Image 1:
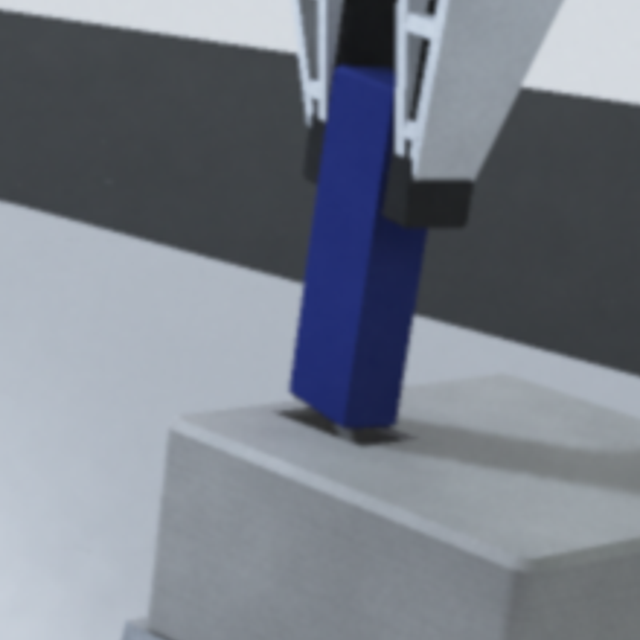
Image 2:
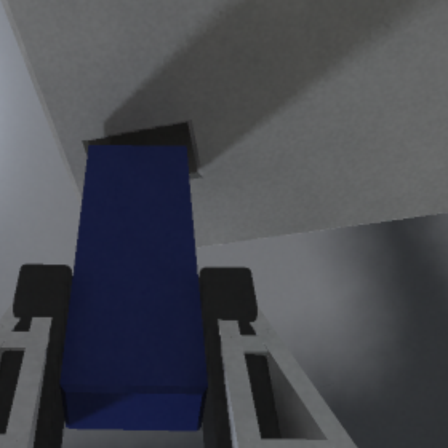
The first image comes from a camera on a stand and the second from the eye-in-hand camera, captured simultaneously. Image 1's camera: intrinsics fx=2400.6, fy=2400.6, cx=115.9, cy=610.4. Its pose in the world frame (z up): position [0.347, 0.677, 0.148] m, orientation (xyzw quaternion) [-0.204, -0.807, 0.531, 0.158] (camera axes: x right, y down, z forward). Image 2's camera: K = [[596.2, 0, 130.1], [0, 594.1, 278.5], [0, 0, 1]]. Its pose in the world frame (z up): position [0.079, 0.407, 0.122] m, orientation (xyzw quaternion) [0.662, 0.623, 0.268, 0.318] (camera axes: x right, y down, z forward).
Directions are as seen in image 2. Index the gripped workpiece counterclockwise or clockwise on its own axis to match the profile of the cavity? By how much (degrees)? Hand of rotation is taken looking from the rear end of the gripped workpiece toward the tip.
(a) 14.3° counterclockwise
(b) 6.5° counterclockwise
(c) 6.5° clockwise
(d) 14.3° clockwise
a
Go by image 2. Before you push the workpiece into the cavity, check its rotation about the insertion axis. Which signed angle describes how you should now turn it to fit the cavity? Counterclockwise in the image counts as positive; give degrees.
+14.3°
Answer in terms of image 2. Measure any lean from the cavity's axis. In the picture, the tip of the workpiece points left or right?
left
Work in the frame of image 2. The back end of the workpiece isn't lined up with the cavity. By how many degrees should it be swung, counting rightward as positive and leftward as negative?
-2.5°
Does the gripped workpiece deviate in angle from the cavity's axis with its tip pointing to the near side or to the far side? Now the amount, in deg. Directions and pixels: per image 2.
Near side, 0.3°
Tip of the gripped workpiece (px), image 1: (341, 411)
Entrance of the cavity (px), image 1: (344, 425)
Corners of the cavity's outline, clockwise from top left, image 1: (278, 413), (327, 406), (411, 437), (361, 445)
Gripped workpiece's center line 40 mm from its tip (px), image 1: (381, 145)
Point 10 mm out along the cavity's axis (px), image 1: (353, 360)
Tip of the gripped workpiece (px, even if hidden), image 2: (137, 166)
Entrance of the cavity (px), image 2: (143, 159)
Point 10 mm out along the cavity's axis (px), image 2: (140, 193)
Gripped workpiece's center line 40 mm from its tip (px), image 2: (134, 346)
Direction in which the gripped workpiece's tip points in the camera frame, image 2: [0.02, -0.71, 0.70]
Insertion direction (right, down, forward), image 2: [0.06, -0.71, 0.71]
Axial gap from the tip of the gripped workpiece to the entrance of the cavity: 2 mm
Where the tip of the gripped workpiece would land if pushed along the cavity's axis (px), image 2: (137, 160)
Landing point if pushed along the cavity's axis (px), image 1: (339, 423)
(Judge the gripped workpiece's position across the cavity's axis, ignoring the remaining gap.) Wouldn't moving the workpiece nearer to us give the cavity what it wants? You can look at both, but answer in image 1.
Yes
